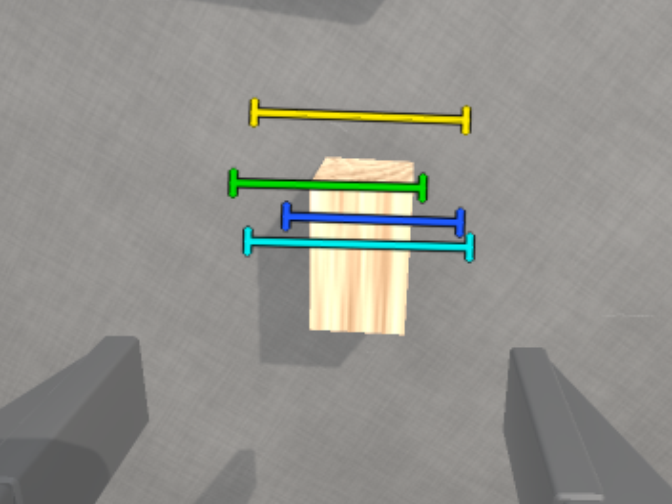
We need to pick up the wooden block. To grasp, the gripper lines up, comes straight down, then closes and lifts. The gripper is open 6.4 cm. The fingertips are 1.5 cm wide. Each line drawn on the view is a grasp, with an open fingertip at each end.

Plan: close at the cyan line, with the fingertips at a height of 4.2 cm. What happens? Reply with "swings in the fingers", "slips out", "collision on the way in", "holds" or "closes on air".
closes on air
